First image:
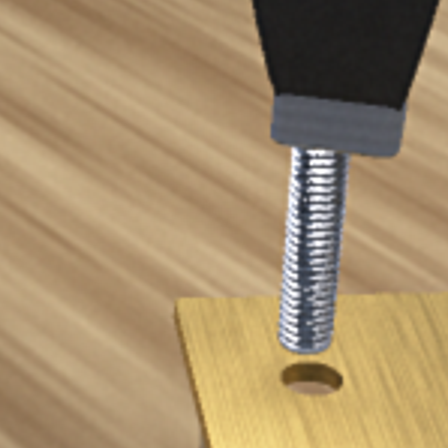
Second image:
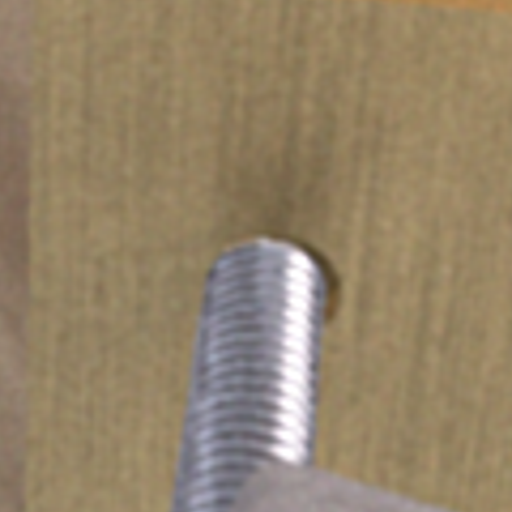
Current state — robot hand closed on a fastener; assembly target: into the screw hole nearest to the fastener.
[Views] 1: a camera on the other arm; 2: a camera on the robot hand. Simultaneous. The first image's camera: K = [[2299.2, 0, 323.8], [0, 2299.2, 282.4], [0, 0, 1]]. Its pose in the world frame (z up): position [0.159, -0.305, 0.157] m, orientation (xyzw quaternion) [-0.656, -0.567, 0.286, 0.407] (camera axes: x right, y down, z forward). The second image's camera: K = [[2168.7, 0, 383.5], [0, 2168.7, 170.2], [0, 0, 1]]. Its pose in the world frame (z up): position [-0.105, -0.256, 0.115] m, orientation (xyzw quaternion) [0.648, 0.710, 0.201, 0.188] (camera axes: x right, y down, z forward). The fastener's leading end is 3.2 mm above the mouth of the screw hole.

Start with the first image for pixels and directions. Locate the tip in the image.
x=304, y=341
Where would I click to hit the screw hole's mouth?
x=311, y=378
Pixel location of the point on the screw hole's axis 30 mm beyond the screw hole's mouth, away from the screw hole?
x=336, y=126
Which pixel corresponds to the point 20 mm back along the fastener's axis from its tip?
x=319, y=178
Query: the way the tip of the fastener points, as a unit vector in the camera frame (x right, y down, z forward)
[-0.08, 0.84, 0.53]
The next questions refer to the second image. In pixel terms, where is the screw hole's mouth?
x=275, y=290
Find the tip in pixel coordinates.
x=264, y=285
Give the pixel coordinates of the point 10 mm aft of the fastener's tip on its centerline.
x=250, y=417
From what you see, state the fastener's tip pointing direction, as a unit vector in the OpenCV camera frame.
[0.02, -0.55, 0.83]
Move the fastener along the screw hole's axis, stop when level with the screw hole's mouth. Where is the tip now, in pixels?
x=268, y=249
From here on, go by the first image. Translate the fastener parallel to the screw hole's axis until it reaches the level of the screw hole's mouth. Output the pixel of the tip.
x=302, y=366
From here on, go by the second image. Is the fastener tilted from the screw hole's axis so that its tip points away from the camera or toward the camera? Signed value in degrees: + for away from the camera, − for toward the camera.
-1
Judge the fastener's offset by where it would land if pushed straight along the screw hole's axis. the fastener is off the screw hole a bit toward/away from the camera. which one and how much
toward, 2 mm
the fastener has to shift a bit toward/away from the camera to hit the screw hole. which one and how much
away, 2 mm
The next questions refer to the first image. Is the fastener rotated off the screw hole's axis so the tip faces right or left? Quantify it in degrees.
0°
